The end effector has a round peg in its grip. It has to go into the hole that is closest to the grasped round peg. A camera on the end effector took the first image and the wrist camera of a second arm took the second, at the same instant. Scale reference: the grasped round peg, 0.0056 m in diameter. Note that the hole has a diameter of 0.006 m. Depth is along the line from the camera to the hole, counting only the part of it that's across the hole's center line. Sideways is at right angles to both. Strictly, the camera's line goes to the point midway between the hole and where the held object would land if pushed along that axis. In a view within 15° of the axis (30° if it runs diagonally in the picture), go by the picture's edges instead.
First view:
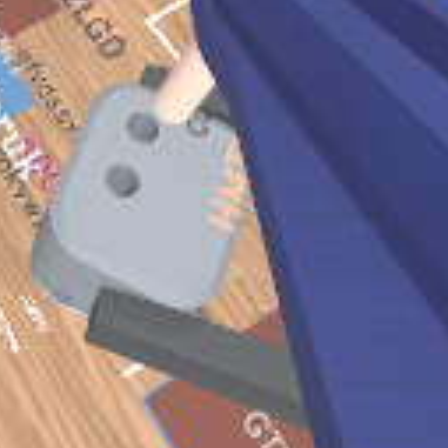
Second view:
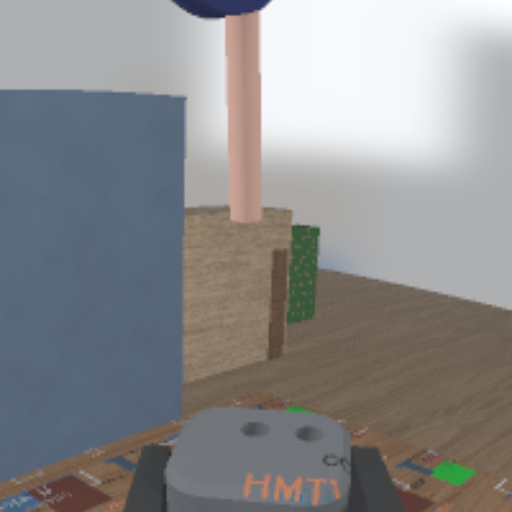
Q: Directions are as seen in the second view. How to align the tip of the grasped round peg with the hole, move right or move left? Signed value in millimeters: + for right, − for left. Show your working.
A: Leading end at (245, 219), hole at (255, 429)
Gap along the axis ≈ 43.7 mm
Pushed straight in, it lands at (245, 430)
Its miss has a component of 10.2 px left
Scale that way ≈ 4.87 px/mm
Offset = 10.2 / 4.87 = 2.1 mm
So: 2.1

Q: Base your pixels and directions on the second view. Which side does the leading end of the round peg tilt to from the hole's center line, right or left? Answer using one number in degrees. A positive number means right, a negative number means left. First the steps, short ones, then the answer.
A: Leading end at (245, 219)
30 mm back along its center line: (243, 52)
If it were straight, that would be at (245, 52)
The difference has a component of 2.8 px left
At about 6.12 px/mm, that's 2.8 / 6.12 = 0.5 mm
Its rear end leans asin(0.5 / 30) = 1° that way, so its leading end points right
So: 1

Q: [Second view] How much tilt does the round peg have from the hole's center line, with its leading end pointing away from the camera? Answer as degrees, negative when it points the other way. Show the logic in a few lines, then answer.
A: If it were straight, the round peg would be seen about 77° from end-on
It's seen about 75° from end-on
Its rear end leans 77 - 75 = 2° toward the camera, so its leading end points away from the camera
So: 2
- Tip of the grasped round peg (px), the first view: (172, 105)
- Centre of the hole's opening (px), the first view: (122, 181)
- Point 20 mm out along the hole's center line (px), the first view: (142, 144)
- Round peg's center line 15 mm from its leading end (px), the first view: (199, 68)
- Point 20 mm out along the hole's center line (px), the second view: (256, 340)
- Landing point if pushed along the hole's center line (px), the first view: (121, 192)

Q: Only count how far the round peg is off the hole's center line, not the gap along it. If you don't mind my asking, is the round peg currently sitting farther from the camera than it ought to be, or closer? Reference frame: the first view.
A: closer
